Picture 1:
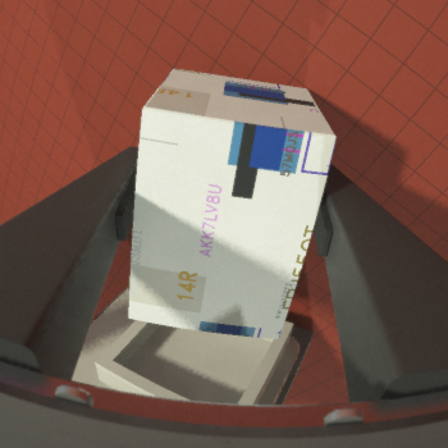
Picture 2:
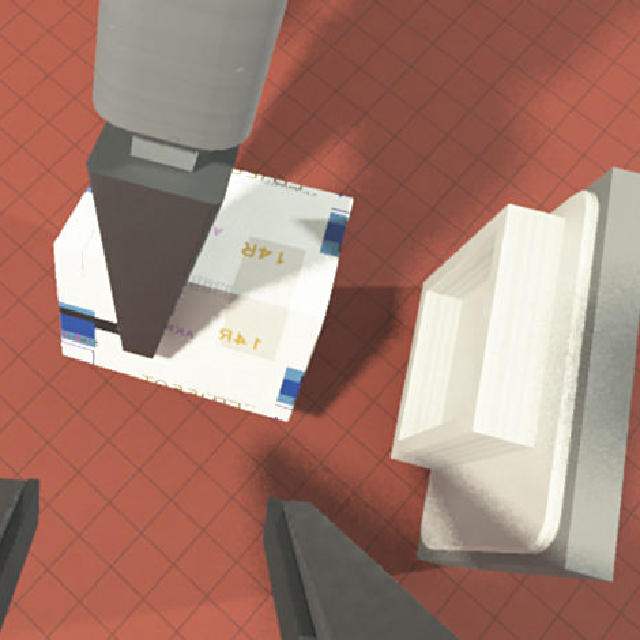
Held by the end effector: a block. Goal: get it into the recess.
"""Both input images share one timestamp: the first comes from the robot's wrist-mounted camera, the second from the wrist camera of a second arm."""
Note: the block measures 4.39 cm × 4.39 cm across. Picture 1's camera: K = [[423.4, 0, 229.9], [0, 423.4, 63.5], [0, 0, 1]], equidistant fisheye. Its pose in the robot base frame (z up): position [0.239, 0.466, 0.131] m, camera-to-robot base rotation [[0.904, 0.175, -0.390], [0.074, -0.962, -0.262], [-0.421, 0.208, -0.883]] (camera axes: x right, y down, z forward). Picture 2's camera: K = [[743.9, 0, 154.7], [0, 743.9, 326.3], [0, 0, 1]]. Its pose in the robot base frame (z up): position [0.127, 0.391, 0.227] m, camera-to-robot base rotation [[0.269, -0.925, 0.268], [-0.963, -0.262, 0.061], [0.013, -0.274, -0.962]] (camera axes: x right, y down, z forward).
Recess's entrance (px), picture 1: (199, 346)
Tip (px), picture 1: (208, 285)
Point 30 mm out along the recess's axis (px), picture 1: (202, 295)
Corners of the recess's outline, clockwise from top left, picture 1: (177, 289), (279, 327), (229, 417), (112, 360)
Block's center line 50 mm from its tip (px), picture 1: (231, 151)
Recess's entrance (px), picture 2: (444, 343)
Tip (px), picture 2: (320, 312)
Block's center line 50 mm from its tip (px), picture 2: (143, 264)
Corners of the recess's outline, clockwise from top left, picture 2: (426, 290), (497, 228), (467, 414), (398, 440)
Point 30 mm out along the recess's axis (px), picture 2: (331, 313)
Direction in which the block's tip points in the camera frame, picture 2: [0.95, 0.27, -0.17]
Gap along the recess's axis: 32.5 mm
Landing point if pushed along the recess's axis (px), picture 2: (440, 344)
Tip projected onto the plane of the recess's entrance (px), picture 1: (204, 342)
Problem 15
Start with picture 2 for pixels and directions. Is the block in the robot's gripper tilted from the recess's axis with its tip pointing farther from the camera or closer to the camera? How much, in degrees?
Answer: Closer, 6.1°
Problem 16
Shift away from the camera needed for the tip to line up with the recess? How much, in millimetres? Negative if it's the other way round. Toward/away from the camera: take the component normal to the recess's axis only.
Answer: -3.0
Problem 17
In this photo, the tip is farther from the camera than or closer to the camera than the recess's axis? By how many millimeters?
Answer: Farther, 3.0 mm
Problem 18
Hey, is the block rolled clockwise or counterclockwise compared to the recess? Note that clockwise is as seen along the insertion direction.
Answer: Counterclockwise
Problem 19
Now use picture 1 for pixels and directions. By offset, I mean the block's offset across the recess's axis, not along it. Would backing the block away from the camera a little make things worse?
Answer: Yes
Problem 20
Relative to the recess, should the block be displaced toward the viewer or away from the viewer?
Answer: Toward the viewer
